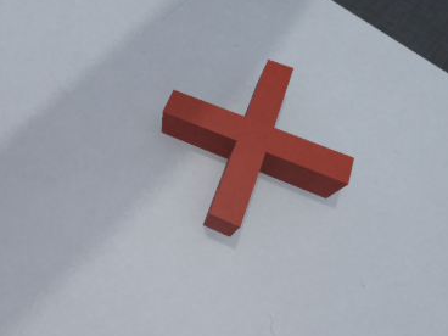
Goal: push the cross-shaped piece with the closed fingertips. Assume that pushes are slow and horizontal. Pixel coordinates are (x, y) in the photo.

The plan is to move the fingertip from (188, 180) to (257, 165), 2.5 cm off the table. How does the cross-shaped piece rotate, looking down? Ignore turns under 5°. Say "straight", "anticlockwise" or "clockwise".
anticlockwise
